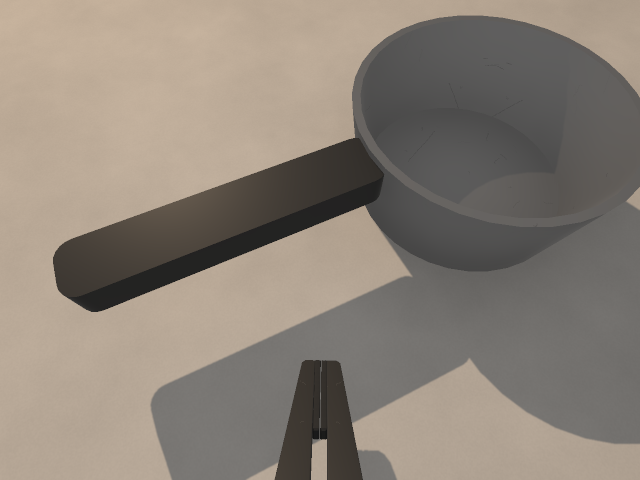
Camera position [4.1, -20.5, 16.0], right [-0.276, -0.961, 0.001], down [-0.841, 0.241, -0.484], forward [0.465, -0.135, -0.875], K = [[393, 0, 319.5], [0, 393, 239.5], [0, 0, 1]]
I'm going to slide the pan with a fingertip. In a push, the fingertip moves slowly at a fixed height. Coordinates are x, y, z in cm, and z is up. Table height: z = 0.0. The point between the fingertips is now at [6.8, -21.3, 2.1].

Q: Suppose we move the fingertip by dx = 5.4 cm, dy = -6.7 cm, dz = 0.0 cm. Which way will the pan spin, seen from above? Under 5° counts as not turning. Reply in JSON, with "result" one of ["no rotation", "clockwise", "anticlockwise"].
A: {"result": "no rotation"}

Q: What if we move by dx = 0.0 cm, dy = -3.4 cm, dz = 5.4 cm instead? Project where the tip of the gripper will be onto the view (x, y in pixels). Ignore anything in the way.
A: [460, 275]

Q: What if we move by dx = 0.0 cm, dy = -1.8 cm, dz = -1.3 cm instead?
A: [366, 358]

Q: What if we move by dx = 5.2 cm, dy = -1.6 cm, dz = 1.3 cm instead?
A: [324, 211]

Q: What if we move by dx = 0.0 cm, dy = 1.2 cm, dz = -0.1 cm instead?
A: [287, 374]
